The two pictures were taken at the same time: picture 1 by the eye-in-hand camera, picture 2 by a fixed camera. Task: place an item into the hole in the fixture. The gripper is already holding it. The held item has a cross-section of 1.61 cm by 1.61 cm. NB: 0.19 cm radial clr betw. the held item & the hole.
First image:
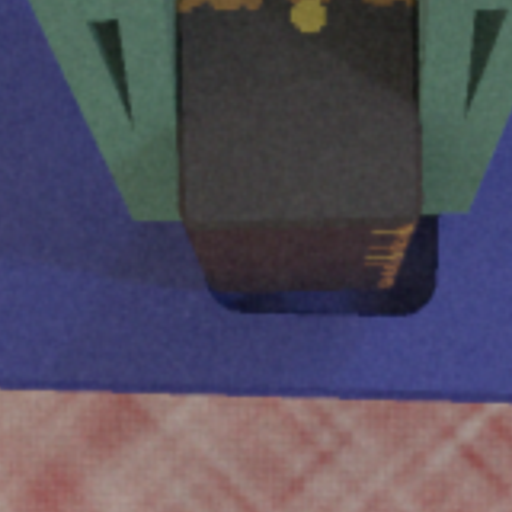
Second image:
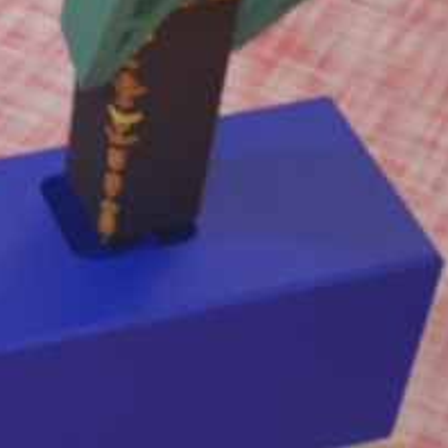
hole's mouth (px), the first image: (322, 198)
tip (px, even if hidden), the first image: (299, 197)
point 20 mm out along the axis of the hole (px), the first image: (315, 190)
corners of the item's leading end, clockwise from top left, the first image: (208, 110), (386, 106), (391, 283), (212, 288)
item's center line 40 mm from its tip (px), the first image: (298, 116)
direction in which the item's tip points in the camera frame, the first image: [0.03, 0.03, 1.00]
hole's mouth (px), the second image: (117, 208)
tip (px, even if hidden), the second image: (130, 194)
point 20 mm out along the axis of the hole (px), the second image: (130, 103)
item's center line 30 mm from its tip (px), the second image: (153, 45)
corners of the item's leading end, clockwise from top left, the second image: (65, 171), (157, 147), (197, 217), (103, 242)
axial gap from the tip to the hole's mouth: 2.3 mm
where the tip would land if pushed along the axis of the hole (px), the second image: (129, 206)
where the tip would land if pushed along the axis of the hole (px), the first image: (300, 198)
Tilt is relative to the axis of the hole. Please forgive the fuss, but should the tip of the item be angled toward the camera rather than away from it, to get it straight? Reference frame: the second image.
Yes
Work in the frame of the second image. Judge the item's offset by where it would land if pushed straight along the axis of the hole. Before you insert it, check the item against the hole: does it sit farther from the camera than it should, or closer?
Farther
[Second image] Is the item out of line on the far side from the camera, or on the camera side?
On the far side from the camera, 0.8 mm.
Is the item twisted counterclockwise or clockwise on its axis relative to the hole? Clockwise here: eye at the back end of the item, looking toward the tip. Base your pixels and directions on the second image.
counterclockwise
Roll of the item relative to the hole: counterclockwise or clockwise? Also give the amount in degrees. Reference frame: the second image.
counterclockwise, 2.9°
